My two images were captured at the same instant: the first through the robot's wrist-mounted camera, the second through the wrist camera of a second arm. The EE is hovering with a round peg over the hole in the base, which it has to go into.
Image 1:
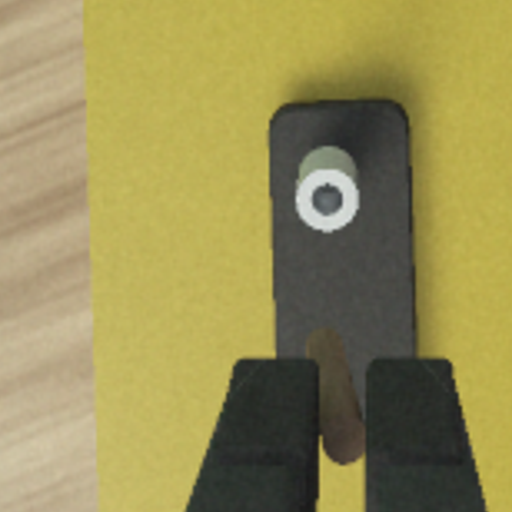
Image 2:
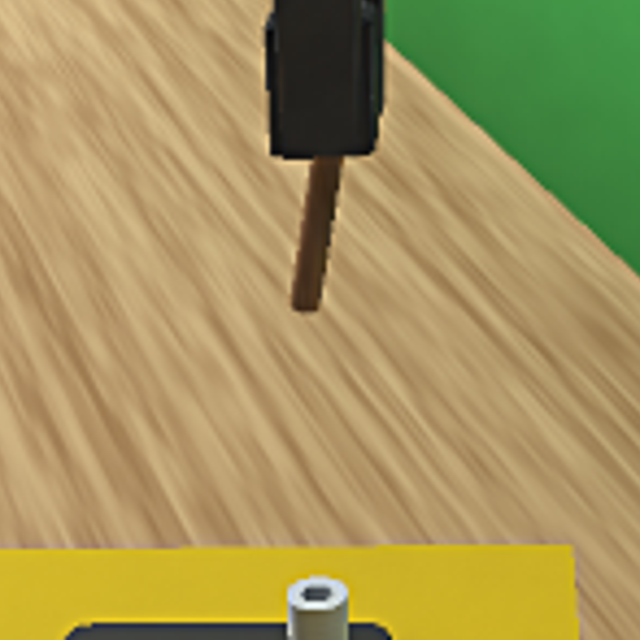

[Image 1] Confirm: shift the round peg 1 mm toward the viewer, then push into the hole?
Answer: No. Swing the round peg's tail end 4 degrees to the left and 10 degrees away from the viewer, pivoting on its tip. Then make that move, and guide it straight in.
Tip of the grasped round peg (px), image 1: (323, 346)
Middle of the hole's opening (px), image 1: (327, 199)
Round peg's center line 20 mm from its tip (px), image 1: (335, 397)
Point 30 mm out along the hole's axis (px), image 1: (324, 275)
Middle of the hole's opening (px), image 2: (317, 593)
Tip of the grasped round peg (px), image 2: (304, 305)
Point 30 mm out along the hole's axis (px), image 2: (311, 428)
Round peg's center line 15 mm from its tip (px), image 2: (319, 212)
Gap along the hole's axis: 50 mm
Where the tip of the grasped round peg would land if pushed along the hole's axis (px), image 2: (313, 594)
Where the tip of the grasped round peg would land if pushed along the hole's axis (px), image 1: (328, 202)
